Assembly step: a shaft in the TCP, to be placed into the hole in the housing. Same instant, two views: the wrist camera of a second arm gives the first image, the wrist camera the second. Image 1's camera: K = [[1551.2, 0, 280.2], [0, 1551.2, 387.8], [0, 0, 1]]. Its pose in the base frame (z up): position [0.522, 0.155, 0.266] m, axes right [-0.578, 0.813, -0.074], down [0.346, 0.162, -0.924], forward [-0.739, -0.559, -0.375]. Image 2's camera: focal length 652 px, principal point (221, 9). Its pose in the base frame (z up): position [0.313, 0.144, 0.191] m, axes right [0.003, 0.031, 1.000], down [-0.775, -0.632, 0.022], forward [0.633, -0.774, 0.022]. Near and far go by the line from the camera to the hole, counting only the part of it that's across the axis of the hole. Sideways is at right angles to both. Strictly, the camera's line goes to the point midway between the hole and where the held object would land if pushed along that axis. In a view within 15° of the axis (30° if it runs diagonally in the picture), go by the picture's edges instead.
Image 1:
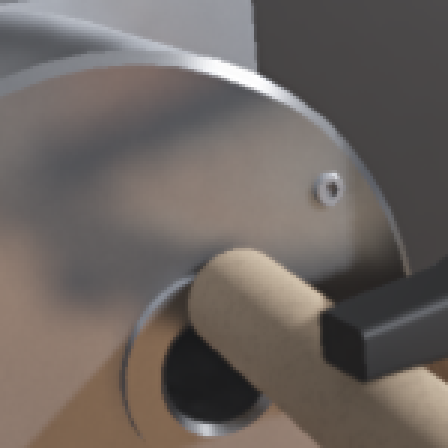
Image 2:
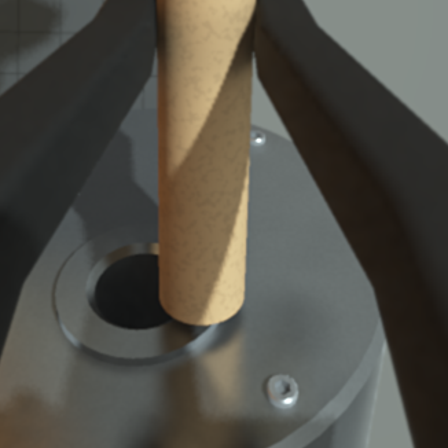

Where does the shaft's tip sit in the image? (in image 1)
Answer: (237, 299)

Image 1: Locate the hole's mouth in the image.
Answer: (223, 371)

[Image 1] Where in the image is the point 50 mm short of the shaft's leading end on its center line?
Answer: (378, 414)

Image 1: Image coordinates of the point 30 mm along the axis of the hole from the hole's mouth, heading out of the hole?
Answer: (317, 436)

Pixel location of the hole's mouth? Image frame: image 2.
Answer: (142, 282)

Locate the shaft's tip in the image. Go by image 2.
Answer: (201, 292)

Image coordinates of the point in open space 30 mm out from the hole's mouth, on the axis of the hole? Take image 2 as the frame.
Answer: (139, 150)

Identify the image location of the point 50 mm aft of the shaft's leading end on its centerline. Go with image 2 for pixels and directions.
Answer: (205, 37)

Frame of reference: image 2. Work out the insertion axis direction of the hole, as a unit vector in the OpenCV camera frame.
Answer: [-0.03, 0.92, 0.40]

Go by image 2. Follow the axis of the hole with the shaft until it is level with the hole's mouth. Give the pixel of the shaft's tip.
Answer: (201, 296)

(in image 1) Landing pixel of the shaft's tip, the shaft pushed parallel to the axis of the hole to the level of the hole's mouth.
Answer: (235, 298)

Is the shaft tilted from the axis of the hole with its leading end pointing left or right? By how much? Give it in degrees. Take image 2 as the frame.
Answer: 0°

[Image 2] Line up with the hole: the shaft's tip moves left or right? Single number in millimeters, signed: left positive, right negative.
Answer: 11

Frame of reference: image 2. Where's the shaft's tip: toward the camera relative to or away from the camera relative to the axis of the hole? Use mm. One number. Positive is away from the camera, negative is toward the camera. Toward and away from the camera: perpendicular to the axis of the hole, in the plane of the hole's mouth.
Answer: -4

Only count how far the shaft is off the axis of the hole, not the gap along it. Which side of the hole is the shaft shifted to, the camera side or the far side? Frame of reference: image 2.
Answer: The camera side, 4 mm.

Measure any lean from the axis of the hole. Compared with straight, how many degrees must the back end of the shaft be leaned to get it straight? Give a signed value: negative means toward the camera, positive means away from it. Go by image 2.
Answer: -6°

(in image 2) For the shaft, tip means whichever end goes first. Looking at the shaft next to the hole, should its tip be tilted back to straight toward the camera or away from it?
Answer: Its tip should be tilted back away from the camera.

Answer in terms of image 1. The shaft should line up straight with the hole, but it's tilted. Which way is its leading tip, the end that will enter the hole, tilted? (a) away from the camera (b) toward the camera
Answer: a
